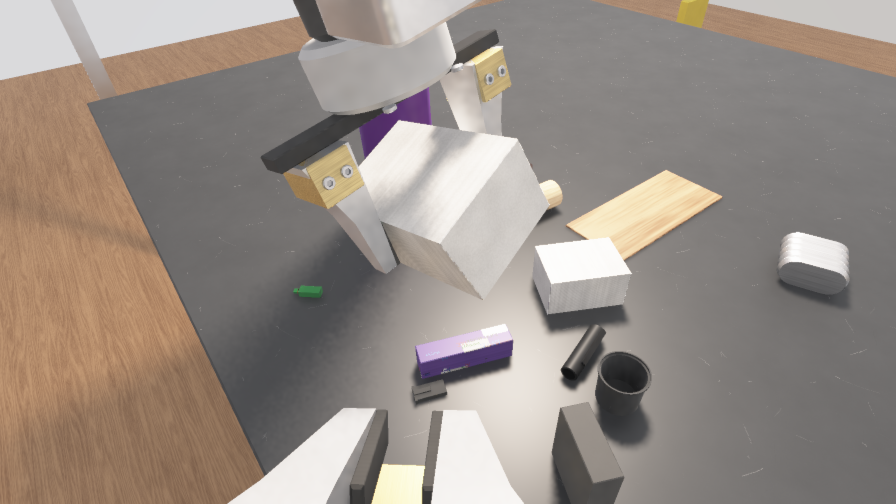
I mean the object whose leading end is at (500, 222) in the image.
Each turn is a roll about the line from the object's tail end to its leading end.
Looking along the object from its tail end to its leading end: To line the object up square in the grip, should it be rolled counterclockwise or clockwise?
Counterclockwise
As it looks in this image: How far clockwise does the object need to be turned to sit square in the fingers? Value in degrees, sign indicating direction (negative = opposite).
16
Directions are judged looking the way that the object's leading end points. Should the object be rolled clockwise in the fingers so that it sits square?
No
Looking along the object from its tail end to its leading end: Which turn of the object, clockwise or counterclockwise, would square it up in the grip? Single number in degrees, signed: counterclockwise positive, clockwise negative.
16
